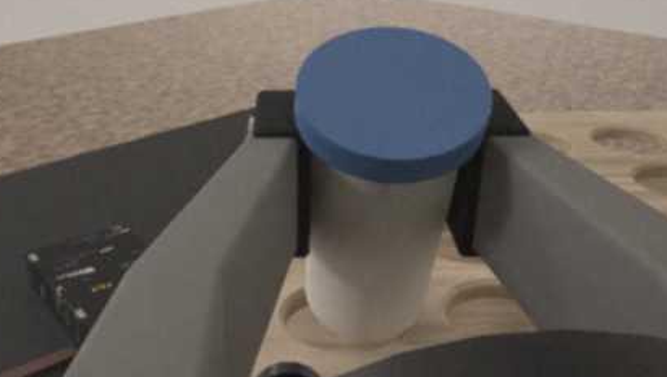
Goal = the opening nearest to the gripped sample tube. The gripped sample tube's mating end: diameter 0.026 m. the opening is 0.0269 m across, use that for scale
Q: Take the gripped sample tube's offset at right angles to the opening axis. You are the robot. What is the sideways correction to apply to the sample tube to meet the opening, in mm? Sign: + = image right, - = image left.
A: -4.2 mm
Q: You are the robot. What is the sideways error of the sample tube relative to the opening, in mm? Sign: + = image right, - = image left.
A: +4.2 mm
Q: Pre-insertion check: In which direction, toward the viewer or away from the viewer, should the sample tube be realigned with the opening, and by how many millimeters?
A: Toward the viewer, 1.4 mm
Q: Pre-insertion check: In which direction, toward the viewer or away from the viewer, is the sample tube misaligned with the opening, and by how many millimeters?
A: Away from the viewer, 1.4 mm
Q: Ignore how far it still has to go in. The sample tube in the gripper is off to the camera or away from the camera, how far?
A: Away from the camera, 1.4 mm.
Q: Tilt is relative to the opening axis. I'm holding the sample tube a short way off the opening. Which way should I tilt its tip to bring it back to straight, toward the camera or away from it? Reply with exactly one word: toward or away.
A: toward
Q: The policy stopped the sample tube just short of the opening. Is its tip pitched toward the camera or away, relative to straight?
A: Its tip is pitched away from the camera.
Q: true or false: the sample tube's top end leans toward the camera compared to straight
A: true
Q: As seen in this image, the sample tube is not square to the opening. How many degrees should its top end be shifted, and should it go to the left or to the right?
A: 3 degrees, to the left
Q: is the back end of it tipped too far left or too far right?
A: right
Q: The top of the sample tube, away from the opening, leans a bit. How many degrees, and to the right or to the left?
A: 3° to the right
